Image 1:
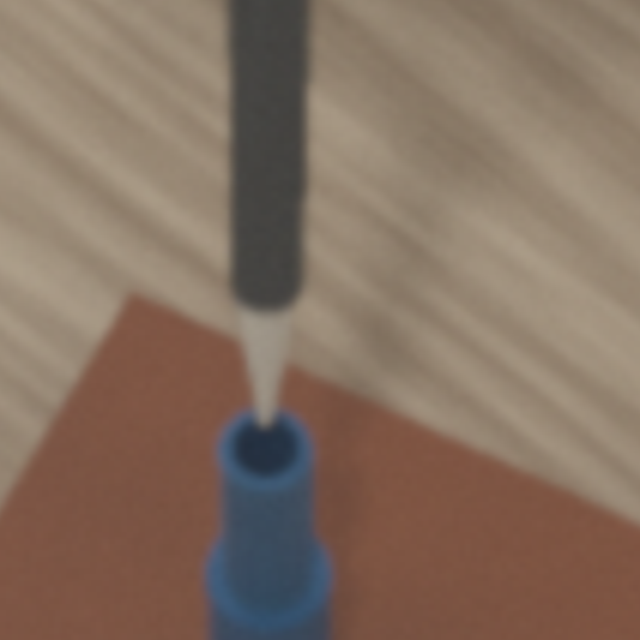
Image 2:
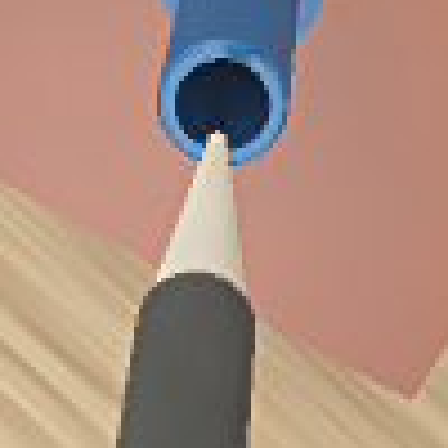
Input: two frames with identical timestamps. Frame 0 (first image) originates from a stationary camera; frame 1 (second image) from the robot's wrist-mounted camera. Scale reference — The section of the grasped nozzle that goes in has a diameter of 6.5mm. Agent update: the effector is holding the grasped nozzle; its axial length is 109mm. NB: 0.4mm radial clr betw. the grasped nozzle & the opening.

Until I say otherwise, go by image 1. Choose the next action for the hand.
It's lined up and straight, so slide it straight in.
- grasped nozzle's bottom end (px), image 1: x=265, y=419
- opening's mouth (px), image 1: x=265, y=447
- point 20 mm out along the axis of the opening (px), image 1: x=263, y=362
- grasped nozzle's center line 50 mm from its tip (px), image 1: x=267, y=198
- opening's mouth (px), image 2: x=222, y=105
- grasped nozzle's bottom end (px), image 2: x=217, y=141
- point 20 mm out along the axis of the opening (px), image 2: x=206, y=199
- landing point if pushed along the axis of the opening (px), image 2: x=222, y=108
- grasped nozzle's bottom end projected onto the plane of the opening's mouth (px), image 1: x=265, y=449
